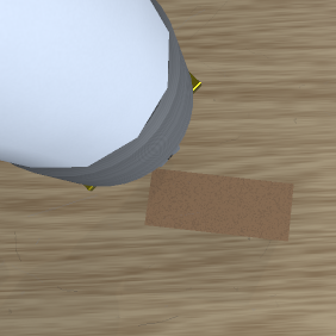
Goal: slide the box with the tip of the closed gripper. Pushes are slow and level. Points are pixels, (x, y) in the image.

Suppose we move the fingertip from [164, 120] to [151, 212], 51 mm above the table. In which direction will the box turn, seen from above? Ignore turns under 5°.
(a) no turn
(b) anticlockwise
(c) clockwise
b
